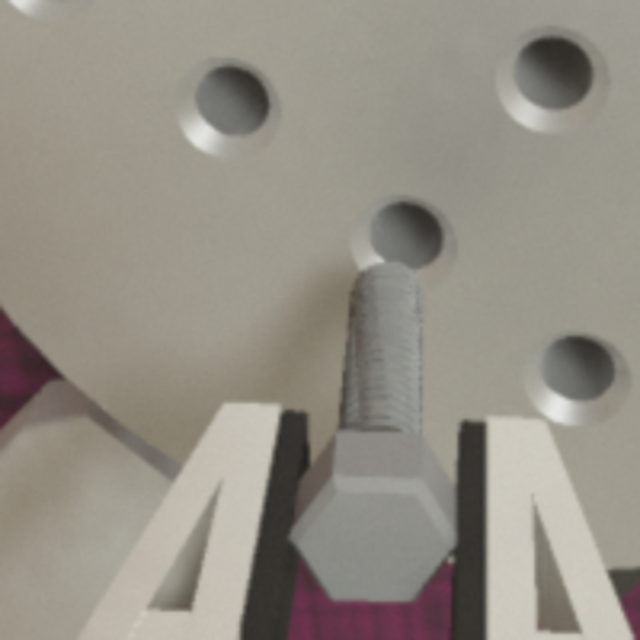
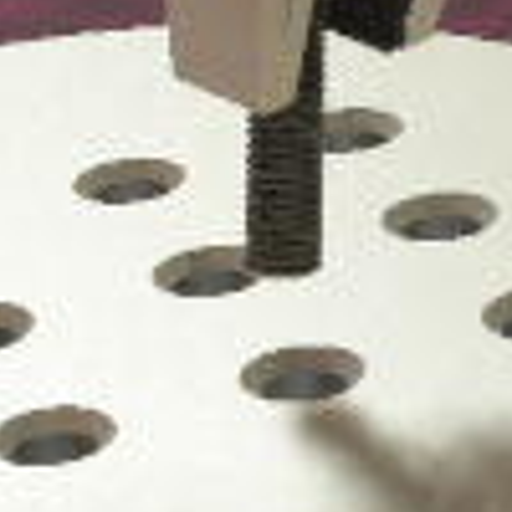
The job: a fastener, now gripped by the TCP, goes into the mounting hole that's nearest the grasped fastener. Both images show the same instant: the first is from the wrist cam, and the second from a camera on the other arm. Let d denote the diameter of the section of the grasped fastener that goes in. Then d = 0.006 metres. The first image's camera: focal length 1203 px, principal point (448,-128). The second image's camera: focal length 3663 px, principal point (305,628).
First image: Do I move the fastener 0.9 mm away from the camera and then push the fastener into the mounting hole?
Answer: No. Tilt the fastener's back end 9° left, pivoting on its tip. Then make that move, and guide it straight in.
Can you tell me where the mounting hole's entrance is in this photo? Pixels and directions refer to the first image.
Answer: (403,244)
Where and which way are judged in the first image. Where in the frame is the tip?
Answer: (387,291)
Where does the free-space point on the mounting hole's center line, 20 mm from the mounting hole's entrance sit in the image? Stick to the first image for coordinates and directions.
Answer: (357,392)
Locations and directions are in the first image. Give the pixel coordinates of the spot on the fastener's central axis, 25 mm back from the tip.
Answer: (374,537)
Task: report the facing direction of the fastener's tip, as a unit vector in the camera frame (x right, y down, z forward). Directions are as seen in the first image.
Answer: [-0.02, -0.27, 0.96]
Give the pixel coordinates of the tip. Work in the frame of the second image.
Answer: (282,267)
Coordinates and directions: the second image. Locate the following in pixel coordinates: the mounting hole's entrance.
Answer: (302,373)
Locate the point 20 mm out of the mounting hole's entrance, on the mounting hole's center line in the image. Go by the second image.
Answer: (277,125)
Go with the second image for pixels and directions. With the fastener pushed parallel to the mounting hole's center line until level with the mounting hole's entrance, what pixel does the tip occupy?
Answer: (293,370)
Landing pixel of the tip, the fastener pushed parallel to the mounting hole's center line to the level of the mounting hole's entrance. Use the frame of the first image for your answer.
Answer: (404,236)
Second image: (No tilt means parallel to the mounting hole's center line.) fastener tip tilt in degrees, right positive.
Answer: -6
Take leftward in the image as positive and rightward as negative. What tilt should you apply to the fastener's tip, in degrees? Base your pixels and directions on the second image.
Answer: -6°
